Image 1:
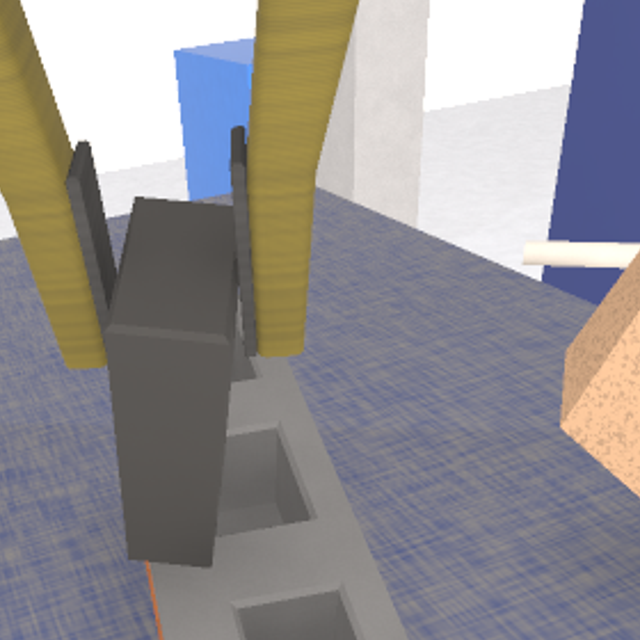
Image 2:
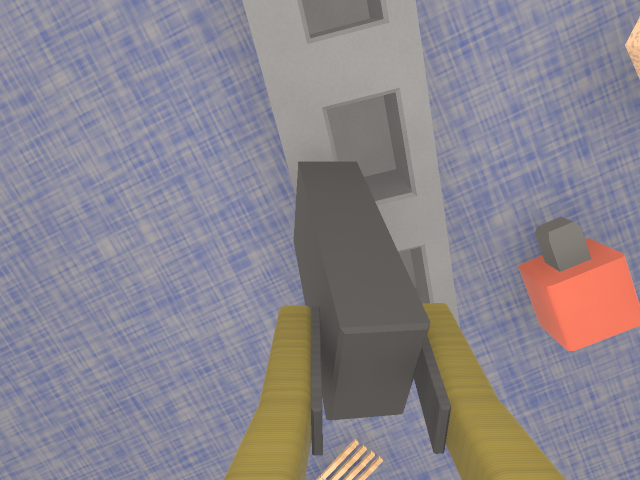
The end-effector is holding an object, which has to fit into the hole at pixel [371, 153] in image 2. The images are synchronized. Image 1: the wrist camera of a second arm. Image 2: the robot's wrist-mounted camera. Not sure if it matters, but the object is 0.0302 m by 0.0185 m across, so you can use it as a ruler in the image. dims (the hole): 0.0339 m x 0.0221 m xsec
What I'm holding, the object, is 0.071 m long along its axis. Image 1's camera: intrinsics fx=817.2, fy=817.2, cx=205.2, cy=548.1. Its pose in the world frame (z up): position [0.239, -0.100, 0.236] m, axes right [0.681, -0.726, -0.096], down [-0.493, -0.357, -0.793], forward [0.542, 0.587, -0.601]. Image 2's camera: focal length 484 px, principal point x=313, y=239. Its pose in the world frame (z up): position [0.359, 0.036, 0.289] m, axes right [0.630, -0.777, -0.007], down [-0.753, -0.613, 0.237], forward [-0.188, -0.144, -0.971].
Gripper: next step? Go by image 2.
Swing the object's rear end 13 degrees towards the camera, pivoting on its tip. Turn it 17 degrees counterclockwise, as seen from its rear end. Shift the object 20 mm right and 9 mm towards the camera. Then slide it straight in.

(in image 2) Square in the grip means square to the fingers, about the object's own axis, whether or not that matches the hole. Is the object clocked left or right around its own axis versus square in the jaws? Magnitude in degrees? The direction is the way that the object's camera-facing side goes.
right, 5 degrees

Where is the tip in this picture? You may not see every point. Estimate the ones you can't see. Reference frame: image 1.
x=178, y=508

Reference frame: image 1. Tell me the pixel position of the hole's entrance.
x=248, y=475

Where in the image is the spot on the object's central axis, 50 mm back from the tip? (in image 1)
x=178, y=356

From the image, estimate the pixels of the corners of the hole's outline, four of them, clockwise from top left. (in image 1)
x=192, y=438, x=276, y=424, x=311, y=516, x=217, y=533

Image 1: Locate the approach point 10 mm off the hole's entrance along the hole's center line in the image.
x=247, y=444

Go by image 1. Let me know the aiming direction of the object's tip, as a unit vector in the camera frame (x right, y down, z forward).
[-0.03, 0.49, 0.87]

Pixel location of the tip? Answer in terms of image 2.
x=323, y=201

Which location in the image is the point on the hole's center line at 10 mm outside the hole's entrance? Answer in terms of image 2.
x=376, y=162

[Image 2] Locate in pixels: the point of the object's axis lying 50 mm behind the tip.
x=355, y=308

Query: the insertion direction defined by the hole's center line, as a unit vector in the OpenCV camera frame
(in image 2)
[-0.04, -0.42, 0.91]

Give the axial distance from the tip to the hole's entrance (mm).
4 mm

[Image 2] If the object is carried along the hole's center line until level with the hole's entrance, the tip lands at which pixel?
x=322, y=197

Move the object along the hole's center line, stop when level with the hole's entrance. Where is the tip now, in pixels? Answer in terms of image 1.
x=179, y=519
